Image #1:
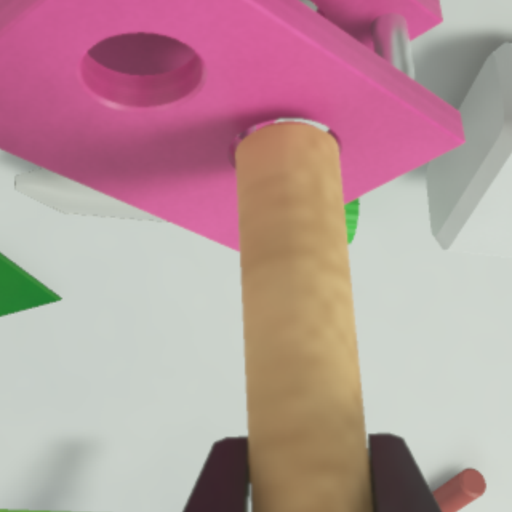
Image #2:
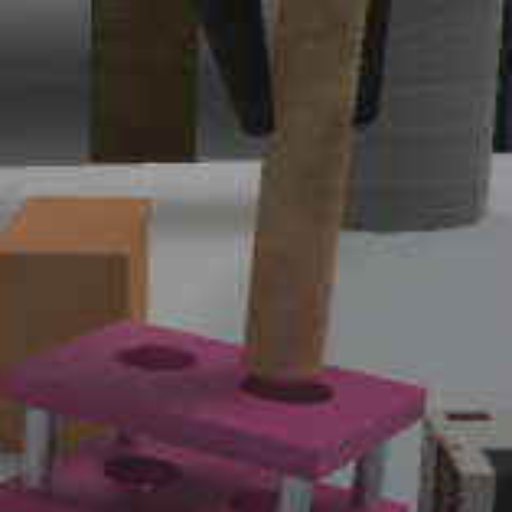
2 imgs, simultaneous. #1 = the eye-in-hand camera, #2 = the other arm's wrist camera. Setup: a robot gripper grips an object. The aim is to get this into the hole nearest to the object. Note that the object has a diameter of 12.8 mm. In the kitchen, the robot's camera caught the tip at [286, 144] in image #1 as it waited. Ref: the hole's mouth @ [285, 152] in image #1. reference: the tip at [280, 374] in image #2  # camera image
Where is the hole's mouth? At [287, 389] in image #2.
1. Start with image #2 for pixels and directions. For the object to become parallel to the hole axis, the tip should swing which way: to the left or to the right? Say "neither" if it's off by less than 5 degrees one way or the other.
neither

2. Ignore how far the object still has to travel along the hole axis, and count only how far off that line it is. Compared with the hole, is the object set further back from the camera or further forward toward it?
Further back
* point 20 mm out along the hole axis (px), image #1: [297, 292]
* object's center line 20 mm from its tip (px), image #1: [296, 288]
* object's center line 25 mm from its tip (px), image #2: [298, 218]
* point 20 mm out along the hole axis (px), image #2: [304, 264]
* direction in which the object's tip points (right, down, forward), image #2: [-0.03, 0.91, 0.41]
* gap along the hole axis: 1 mm
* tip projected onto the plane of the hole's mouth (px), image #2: [279, 381]
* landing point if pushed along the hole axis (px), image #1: [285, 136]

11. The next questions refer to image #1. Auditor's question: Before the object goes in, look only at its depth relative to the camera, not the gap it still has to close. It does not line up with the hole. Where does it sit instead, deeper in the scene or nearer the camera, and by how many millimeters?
Nearer the camera, 4 mm

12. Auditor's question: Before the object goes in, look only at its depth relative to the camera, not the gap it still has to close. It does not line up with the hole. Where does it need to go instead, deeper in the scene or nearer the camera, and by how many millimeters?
Deeper in the scene, 4 mm

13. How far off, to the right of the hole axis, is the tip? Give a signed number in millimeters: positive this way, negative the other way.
0

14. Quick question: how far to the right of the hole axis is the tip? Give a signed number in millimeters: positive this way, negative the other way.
0
